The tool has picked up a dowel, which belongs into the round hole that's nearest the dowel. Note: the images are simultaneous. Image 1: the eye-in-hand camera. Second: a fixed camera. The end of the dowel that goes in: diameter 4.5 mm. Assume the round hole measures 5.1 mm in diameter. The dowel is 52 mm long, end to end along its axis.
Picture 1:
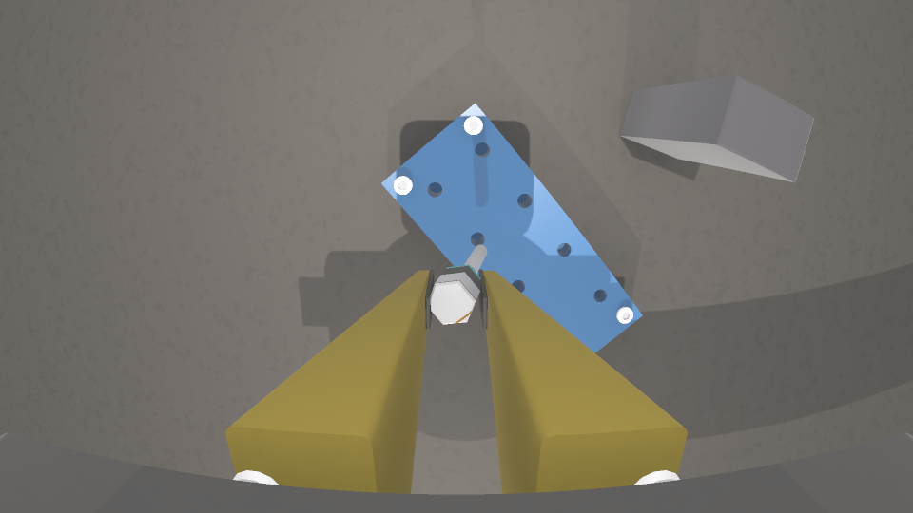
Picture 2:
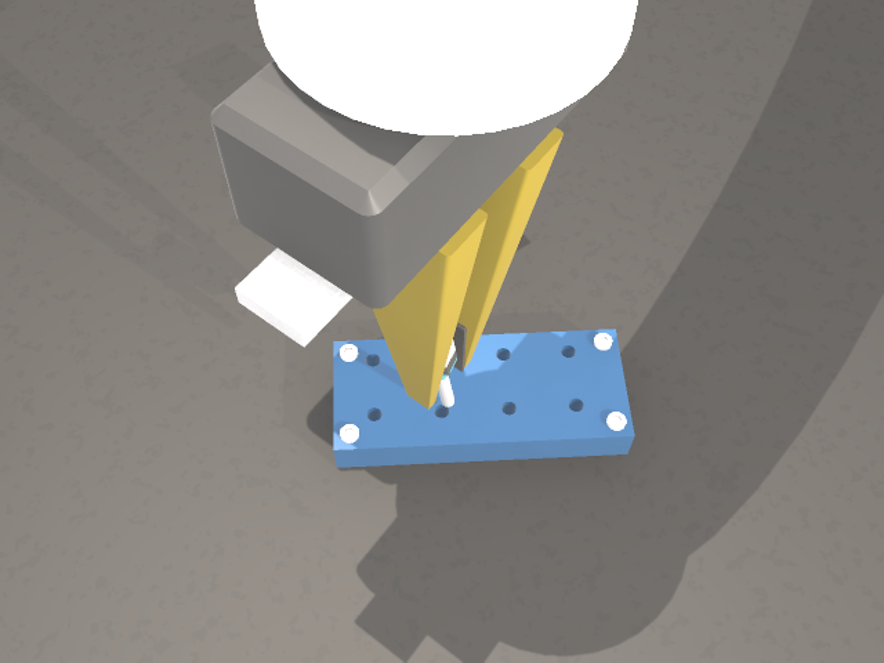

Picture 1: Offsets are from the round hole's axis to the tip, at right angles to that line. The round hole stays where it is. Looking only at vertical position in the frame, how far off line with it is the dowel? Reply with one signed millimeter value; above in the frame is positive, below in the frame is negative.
-2.0 mm
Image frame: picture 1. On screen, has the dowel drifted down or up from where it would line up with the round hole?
Down
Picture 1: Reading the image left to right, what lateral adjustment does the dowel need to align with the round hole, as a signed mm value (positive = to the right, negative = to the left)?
-0.7 mm
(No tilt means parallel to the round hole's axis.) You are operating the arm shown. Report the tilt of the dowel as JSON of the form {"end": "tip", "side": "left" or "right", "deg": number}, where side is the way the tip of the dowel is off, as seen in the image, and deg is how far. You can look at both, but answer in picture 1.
{"end": "tip", "side": "right", "deg": 11}
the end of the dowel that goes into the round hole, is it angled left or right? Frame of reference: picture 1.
right
